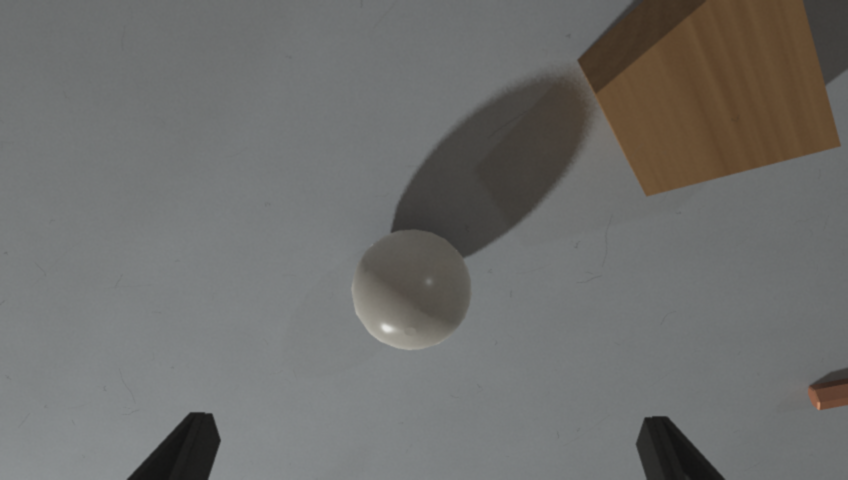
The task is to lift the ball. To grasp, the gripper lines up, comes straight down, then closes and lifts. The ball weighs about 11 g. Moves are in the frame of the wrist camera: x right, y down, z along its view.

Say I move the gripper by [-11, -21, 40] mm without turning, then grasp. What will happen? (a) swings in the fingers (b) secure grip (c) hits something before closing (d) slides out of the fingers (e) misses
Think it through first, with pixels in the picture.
Open fingertips: [227, 309] and [551, 312]
Their height above the table: 18 mm
Way in: clear.
The fingers overlap it by 15 mm from their tips.
Width at the pads: 31 mm
Once gripped, the pads press on it about 15° from head-on.
Weight: about 11 g
Center of mass: [411, 289], 6 mm horizontally from the middle of where it's gripped
The pads can hold that.
Answer: b
